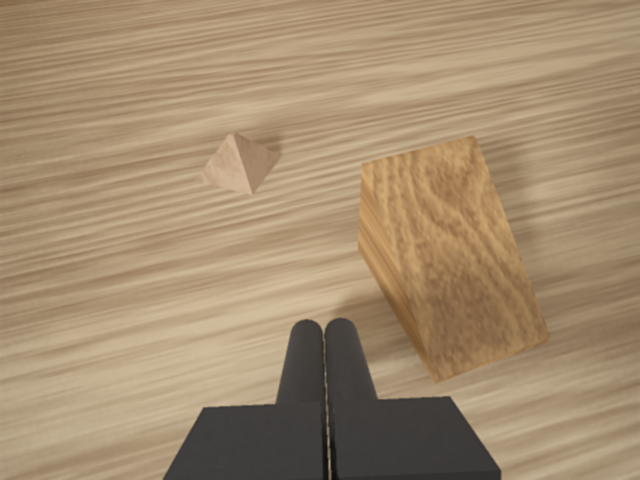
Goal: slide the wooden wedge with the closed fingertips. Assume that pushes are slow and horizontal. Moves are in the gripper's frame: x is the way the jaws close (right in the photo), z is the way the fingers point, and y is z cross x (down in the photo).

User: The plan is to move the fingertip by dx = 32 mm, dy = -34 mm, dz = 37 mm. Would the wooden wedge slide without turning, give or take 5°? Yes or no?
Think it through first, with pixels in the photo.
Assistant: The push goes from [324, 347] to [394, 237].
In the photo, it goes mostly up.
The center of mass is at [438, 247]. Projected to the push's height, it's at [436, 253].
The push's line passes left of the center of mass.
Pushing up, left of the center of mass, turns it clockwise.
Answer: No

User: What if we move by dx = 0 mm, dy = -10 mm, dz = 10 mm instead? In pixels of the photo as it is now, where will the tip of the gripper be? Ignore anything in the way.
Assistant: [322, 312]

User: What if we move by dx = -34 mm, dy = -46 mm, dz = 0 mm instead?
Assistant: [217, 220]

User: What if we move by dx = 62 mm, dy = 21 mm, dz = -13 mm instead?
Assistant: [518, 414]

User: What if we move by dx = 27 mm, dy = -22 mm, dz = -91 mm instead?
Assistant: [511, 387]

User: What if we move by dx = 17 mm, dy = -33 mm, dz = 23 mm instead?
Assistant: [363, 244]
